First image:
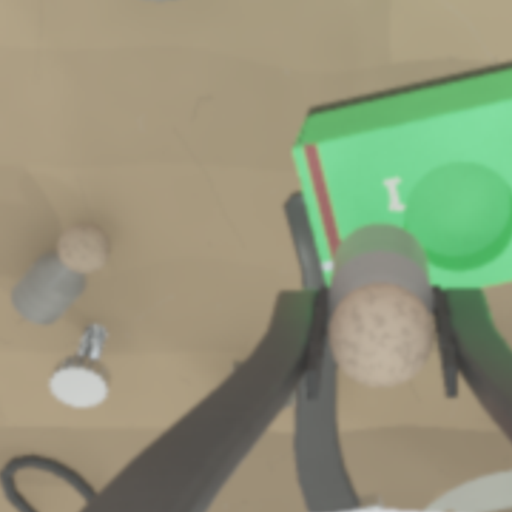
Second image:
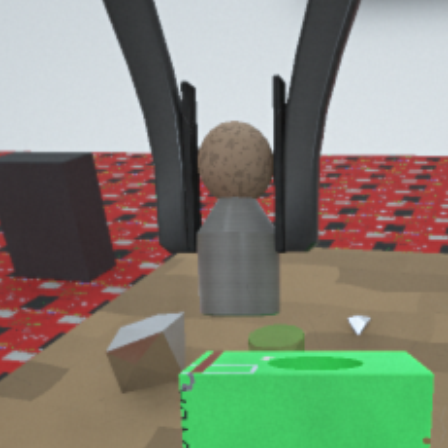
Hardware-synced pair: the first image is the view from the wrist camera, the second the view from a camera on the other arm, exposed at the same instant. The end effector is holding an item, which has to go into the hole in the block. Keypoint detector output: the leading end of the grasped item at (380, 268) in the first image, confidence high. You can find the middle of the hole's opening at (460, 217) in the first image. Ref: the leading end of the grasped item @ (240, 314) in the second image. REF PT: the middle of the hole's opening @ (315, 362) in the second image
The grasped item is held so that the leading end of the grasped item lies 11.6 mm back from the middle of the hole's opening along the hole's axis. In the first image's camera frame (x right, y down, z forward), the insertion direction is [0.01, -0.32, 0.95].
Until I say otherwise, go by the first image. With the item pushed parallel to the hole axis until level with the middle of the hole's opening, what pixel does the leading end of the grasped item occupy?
(379, 249)
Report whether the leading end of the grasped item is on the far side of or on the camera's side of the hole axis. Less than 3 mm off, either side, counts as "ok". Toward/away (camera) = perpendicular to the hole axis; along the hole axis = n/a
far side
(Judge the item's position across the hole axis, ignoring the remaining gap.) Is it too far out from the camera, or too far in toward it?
Too far out from the camera, 3.9 mm.
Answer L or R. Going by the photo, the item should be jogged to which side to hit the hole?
R
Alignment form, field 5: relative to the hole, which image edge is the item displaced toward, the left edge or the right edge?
Left edge
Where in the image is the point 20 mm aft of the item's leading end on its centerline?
(380, 307)
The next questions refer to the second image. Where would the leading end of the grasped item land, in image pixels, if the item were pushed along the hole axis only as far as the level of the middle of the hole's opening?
(242, 364)
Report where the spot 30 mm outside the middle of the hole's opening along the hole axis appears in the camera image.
(316, 229)
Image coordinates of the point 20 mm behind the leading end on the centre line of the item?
(238, 221)
